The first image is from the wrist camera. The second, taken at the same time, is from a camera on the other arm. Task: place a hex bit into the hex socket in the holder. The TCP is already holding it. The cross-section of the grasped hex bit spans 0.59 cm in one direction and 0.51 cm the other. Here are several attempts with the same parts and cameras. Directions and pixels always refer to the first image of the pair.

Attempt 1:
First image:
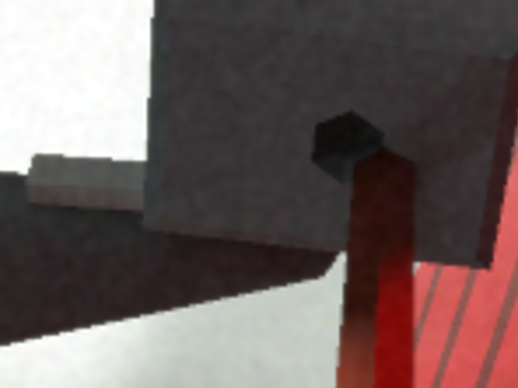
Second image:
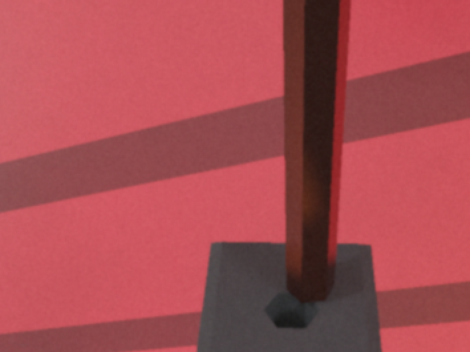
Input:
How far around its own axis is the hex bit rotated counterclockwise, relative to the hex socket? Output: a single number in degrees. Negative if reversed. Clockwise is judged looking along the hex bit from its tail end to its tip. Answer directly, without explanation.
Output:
8.2
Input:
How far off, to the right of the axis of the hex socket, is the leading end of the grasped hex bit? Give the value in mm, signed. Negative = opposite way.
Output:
3.2
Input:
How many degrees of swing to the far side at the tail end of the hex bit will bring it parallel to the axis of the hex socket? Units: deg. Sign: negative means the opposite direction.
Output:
0.9
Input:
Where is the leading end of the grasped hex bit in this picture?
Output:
(384, 178)
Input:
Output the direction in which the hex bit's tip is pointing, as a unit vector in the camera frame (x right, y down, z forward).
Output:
[0.01, -0.57, 0.82]

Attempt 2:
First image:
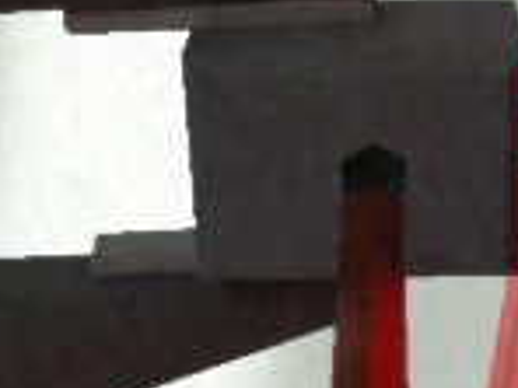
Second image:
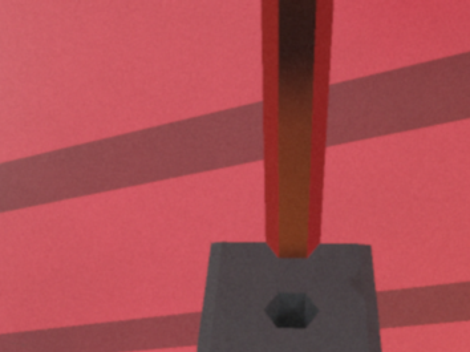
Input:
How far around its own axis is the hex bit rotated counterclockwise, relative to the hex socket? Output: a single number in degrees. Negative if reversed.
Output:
0.0
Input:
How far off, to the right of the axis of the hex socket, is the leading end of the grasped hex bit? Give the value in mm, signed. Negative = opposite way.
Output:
0.0
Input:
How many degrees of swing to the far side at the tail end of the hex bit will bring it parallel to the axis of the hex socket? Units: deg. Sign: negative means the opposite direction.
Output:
0.0
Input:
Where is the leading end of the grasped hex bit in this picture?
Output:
(373, 216)
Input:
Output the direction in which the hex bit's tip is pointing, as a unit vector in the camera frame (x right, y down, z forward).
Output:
[-0.01, -0.51, 0.86]

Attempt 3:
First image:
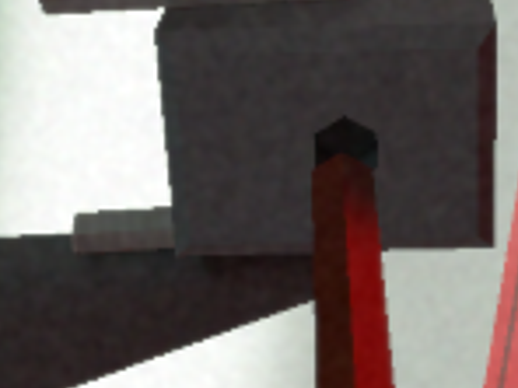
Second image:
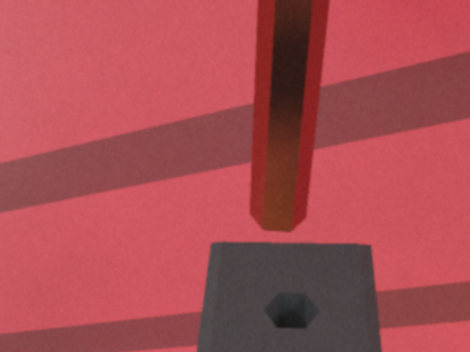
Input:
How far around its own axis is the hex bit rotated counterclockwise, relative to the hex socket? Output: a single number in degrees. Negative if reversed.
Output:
-0.6
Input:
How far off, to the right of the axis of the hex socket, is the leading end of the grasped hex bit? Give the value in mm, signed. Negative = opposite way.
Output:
-0.1
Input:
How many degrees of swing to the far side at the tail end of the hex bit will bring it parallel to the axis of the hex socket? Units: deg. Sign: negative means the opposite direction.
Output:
-3.2
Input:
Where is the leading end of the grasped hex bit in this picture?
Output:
(342, 184)
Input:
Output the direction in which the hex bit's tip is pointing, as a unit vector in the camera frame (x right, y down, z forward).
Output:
[-0.05, -0.56, 0.83]

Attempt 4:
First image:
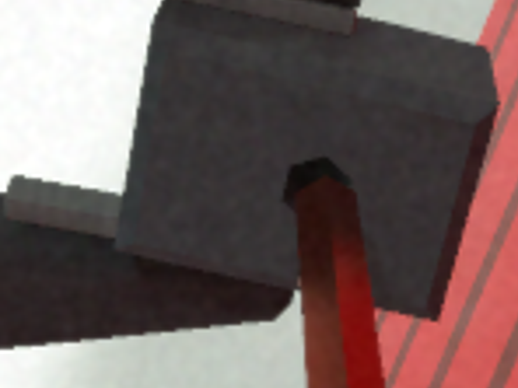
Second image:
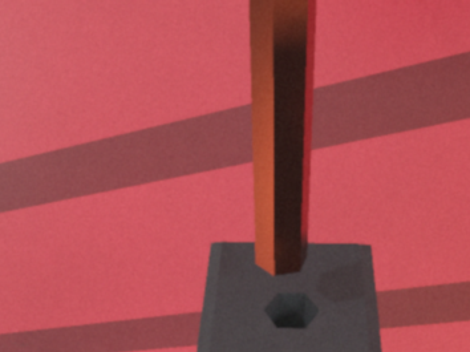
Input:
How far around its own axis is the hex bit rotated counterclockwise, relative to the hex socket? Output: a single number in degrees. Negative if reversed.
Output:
14.6
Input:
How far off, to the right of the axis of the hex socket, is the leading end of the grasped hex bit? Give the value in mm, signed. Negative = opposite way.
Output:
0.9
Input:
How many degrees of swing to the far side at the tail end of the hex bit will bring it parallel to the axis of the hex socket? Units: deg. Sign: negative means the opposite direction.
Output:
-0.6
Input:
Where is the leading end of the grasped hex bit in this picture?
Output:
(325, 207)
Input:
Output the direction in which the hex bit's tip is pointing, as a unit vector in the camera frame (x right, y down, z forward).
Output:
[-0.07, -0.52, 0.85]
